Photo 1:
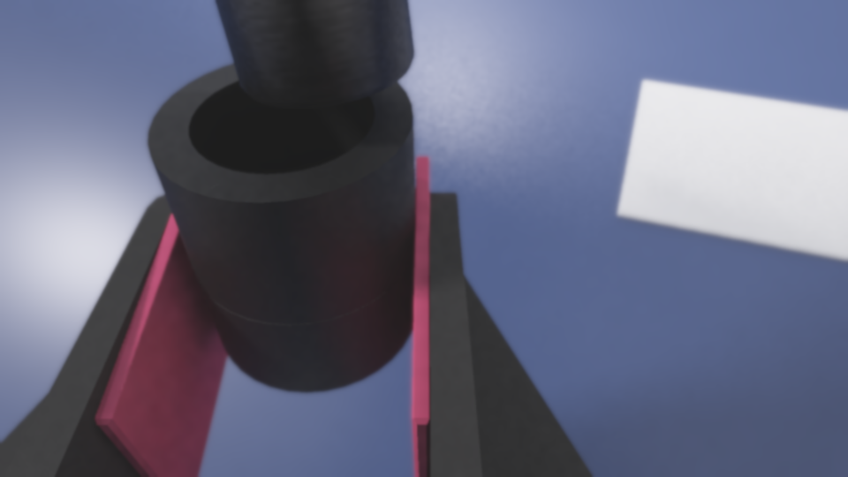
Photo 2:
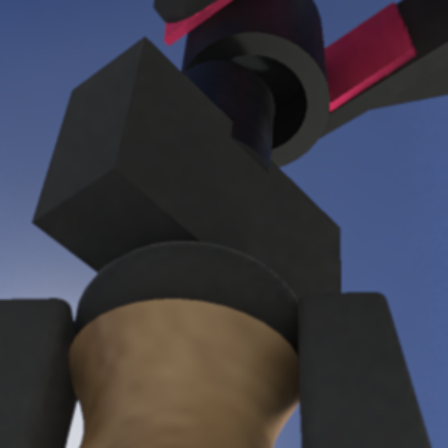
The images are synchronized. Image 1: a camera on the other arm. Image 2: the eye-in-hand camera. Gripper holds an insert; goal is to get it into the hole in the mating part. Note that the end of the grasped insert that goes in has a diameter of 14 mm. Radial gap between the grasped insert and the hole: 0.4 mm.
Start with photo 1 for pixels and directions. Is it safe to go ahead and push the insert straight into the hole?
No. Tilt the insert's back end 4 deg to the right and 9 deg nearer to the camera, pivoting on its tip. Shift the insert 4.2 mm to the left and 1.6 mm nearer to the camera. Then slide it straight in.
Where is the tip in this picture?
(329, 71)
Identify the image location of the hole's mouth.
(283, 116)
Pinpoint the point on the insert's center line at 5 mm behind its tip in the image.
(315, 8)
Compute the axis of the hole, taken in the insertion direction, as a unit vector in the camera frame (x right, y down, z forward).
[0.01, 0.71, 0.70]
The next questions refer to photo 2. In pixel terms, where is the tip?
(222, 103)
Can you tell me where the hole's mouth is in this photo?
(253, 105)
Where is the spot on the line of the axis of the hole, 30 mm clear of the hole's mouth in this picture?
(250, 229)
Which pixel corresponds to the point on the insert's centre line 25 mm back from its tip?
(205, 233)
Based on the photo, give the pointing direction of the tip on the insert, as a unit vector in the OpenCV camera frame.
[0.03, -0.73, 0.68]
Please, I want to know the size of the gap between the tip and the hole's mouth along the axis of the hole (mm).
2.6
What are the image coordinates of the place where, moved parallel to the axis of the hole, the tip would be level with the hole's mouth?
(223, 94)
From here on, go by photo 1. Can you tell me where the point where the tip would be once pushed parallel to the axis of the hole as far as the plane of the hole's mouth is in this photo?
(332, 99)
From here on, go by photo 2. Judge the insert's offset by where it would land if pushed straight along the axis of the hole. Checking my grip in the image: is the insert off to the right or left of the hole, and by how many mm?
Left, 4.2 mm
